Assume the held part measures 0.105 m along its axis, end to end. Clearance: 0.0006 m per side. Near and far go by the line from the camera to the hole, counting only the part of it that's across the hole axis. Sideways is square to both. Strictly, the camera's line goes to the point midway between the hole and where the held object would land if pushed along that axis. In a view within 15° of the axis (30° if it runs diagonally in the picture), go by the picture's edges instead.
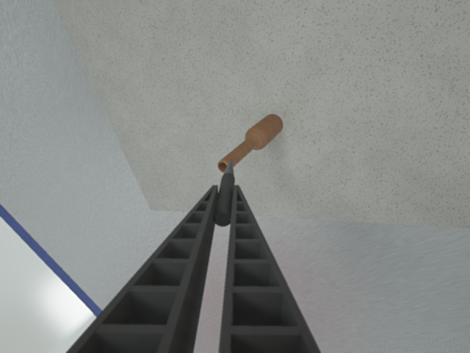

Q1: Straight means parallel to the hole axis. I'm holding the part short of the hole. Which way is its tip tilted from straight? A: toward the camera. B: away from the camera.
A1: B

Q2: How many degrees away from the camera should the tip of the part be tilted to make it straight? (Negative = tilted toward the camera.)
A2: -29.5°

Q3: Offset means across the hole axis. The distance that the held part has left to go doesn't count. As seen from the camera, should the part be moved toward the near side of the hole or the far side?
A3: far
